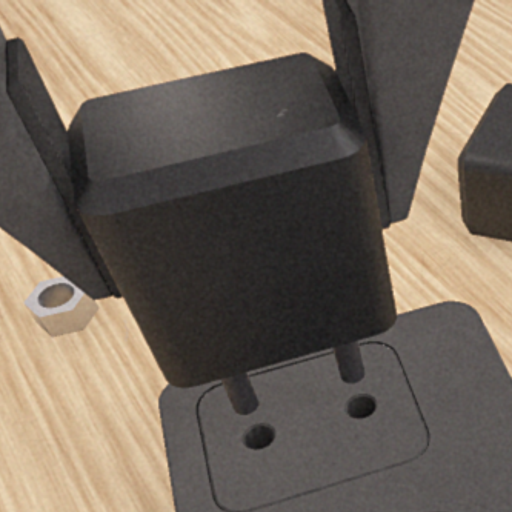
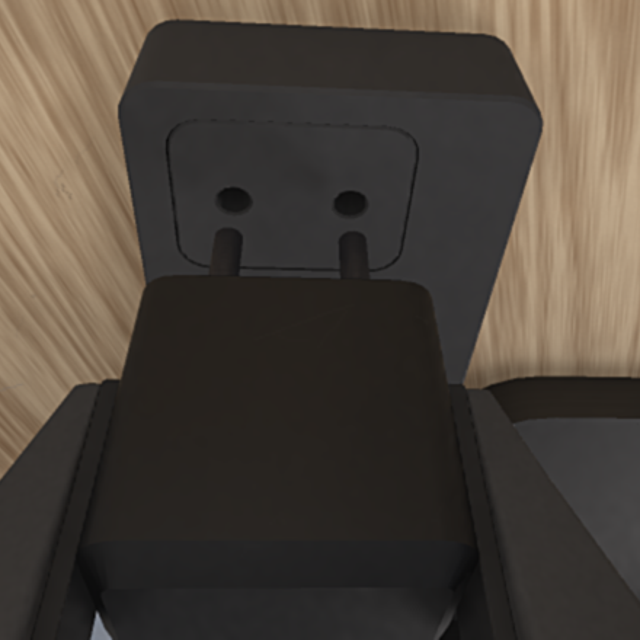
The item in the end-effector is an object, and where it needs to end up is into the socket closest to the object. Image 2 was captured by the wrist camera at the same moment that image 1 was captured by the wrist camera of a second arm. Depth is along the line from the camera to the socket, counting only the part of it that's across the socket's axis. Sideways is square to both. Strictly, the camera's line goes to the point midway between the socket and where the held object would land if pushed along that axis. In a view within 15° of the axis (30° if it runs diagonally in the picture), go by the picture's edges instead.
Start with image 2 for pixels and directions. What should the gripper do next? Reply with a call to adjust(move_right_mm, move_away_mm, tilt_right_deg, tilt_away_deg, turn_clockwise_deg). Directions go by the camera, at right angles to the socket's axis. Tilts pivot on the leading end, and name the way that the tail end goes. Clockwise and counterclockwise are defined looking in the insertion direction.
adjust(0.0, 0.0, 0, 0, 0)
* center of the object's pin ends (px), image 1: (300, 391)
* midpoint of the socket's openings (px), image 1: (310, 421)
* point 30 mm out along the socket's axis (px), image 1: (270, 299)
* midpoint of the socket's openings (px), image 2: (292, 203)
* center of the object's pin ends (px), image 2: (291, 237)
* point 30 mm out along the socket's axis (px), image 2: (287, 351)
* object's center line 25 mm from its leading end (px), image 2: (286, 372)
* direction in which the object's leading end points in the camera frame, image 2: [-0.03, -0.64, 0.76]
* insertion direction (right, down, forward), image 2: [-0.03, -0.64, 0.76]
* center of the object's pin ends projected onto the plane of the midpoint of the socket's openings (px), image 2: (292, 203)
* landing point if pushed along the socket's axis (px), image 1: (310, 421)
